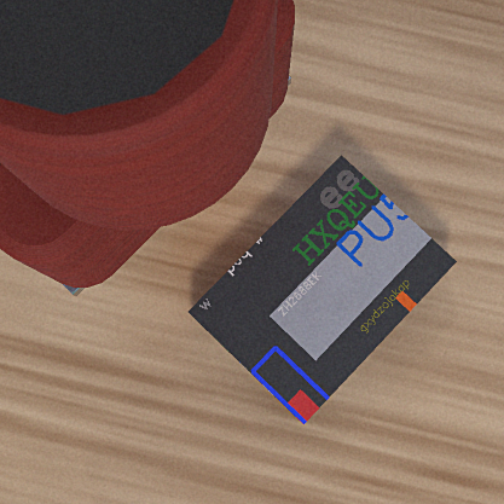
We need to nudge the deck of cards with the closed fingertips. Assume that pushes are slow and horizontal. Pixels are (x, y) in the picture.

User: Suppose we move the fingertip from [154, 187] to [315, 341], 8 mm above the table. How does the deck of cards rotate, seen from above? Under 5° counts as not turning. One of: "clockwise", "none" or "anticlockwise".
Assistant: anticlockwise
